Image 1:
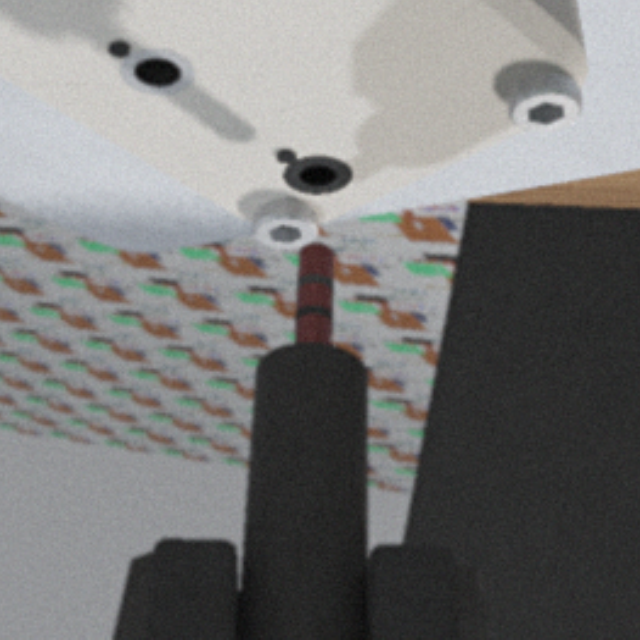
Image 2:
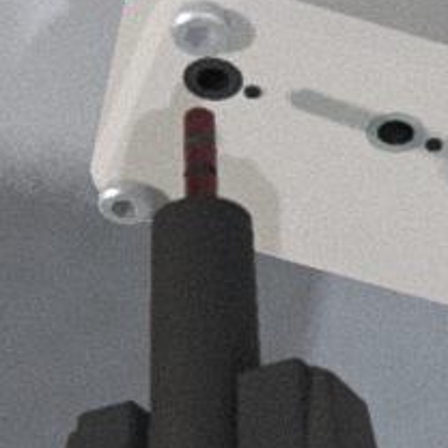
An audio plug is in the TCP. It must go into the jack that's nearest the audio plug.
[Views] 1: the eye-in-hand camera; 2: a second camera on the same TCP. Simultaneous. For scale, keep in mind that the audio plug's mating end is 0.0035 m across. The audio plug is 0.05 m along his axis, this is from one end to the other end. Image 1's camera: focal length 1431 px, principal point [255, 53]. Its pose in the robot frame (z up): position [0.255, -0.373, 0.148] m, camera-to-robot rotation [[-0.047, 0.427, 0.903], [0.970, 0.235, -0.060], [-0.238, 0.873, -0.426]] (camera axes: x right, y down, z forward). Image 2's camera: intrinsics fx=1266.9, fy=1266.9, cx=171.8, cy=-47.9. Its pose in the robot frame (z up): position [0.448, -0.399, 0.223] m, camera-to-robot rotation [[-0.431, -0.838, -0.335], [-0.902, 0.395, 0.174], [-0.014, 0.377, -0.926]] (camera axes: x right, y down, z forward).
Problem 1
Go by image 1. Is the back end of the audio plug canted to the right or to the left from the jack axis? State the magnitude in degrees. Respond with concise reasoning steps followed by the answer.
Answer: Tip at [316, 249]
30 mm back along its center line: [305, 544]
If it were straight, that would be at [323, 565]
The difference has a component of 17.0 px to the left
At about 12.22 px/mm, that's 17.0 / 12.22 = 1.4 mm
Its back end leans asin(1.4 / 30) = 3° that way, so its tip points to the right
So: 3 deg left

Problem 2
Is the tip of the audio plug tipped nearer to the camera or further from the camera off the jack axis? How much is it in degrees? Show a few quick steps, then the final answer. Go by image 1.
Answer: Tip at [316, 249]
30 mm back along its center line: [305, 544]
If it were straight, that would be at [323, 565]
The difference has a component of 17.0 px nearer to the camera
At about 4.27 px/mm, that's 17.0 / 4.27 = 4.0 mm
Its back end leans asin(4.0 / 30) = 8° that way, so its tip points further from the camera
So: 8 deg further

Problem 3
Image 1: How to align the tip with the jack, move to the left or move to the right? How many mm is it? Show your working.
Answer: Tip at [316, 249], jack at [317, 175]
Gap along the axis ≈ 7.2 mm
Pushed straight in, it lands at [315, 186]
Its miss has a component of 2.5 px to the left
Scale that way ≈ 10.16 px/mm
Offset = 2.5 / 10.16 = 0.2 mm
So: 0.2 mm right

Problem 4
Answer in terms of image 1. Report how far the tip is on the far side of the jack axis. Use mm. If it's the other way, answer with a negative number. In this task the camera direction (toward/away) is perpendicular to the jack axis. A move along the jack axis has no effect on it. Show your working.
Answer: Image 1: tip at [316, 249], jack at [317, 175]
Image 2: tip at [199, 113], jack at [212, 79]
Let g be the gap along the axis, d the offset away from image 1's camera, and s the offset to the right in image 1
s ≈ -0.2 mm
In image 1 it looks 7.1 mm out along the axis: 0.83 g + 0.55 d = 7.1
In image 2 it looks 3.8 mm out along the axis: 0.71 g - 0.56 d + 0.42 s = 3.8
Solving: g = 7.1 mm, d = 2.1 mm
So: 2.1
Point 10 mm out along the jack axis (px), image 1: [319, 265]
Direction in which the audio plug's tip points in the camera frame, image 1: [0.06, -0.69, 0.72]
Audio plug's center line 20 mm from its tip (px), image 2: [203, 278]
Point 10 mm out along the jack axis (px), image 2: [205, 145]
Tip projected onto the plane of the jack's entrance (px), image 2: [205, 66]
